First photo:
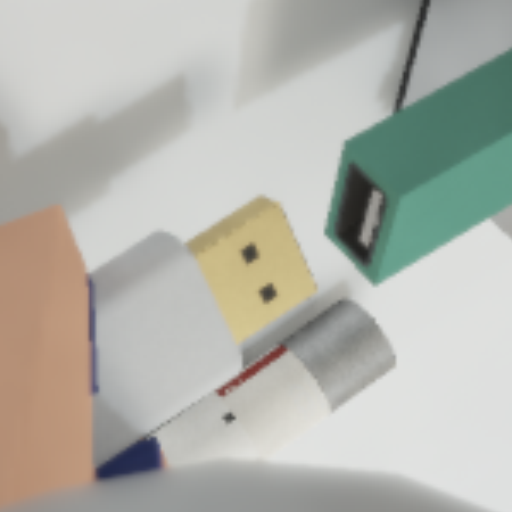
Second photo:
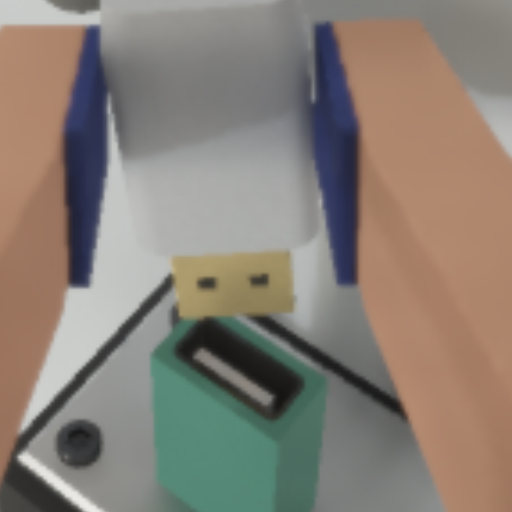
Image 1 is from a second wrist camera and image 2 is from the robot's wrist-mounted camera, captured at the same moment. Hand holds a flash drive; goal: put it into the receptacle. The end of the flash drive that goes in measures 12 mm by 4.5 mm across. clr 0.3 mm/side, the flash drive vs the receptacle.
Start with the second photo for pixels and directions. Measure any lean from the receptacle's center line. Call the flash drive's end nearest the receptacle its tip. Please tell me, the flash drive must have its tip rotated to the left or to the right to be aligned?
To the left.

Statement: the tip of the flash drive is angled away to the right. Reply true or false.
true

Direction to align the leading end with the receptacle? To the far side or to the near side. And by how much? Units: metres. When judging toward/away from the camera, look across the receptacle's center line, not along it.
Near side, 0.0035 m

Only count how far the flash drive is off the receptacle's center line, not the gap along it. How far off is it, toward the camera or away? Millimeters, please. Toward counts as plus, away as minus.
-3.5 mm

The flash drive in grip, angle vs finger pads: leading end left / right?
Right

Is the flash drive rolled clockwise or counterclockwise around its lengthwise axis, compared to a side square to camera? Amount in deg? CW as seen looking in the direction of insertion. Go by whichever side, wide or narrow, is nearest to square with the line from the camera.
Clockwise, 5°

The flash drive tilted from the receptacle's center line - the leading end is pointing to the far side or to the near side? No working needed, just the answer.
Near side

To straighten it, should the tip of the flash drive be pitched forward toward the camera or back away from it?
The tip should be pitched back away from the camera.

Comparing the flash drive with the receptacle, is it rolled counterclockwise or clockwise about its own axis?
Counterclockwise

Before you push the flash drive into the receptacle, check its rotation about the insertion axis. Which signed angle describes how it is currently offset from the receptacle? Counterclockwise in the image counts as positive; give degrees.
+38°
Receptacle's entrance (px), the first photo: (359, 216)
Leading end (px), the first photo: (290, 242)
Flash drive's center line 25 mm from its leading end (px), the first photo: (105, 362)
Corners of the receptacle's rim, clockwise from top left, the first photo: (353, 165), (384, 196), (365, 264), (337, 234)
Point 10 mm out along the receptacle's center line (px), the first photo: (288, 257)
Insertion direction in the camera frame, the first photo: [0.84, -0.46, 0.30]
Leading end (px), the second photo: (237, 299)
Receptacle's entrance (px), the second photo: (238, 366)
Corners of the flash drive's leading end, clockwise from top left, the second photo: (180, 285), (293, 278), (295, 313), (179, 320)
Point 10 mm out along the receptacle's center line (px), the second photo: (239, 313)
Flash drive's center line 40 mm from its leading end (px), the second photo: (200, 14)
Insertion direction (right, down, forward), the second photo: [0.02, 0.75, 0.66]
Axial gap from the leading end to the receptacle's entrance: 0.0074 m
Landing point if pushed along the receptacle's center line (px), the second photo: (236, 337)
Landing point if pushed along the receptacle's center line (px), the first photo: (341, 212)
